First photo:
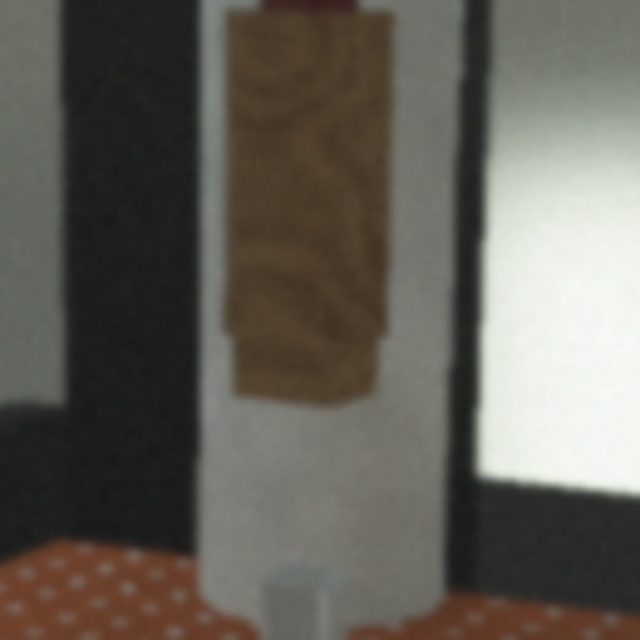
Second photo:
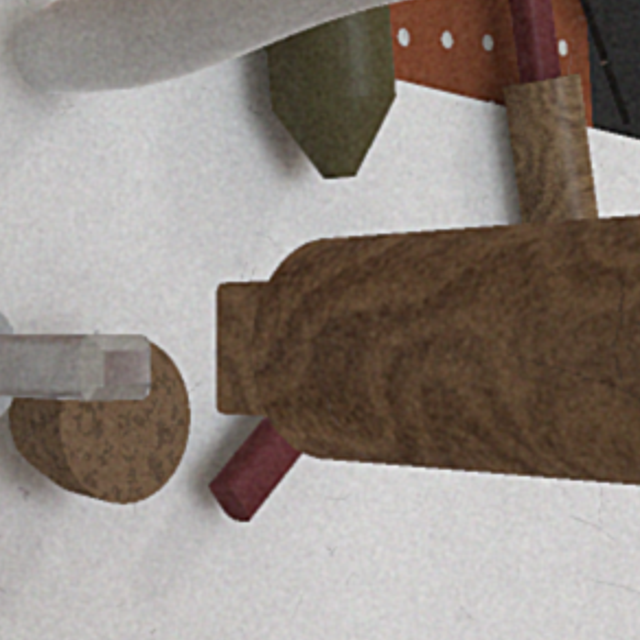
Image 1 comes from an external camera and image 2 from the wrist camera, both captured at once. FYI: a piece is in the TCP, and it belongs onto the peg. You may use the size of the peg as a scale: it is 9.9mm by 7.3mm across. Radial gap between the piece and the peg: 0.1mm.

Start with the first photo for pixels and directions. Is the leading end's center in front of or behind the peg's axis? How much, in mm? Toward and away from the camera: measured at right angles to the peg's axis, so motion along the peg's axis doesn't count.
In front, 2.3 mm

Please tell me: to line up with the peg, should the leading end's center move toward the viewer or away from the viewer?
Away
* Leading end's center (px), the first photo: (304, 396)
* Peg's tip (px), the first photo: (305, 566)
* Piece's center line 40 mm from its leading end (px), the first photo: (308, 77)
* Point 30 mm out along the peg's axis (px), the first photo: (307, 338)
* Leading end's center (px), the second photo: (270, 348)
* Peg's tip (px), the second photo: (126, 367)
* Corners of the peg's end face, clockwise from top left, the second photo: (102, 347), (150, 348), (150, 386), (101, 387)
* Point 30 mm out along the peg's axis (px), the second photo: (330, 371)
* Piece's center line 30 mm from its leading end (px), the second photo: (534, 349)
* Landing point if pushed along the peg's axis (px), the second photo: (120, 348)
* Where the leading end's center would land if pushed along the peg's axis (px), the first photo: (302, 570)
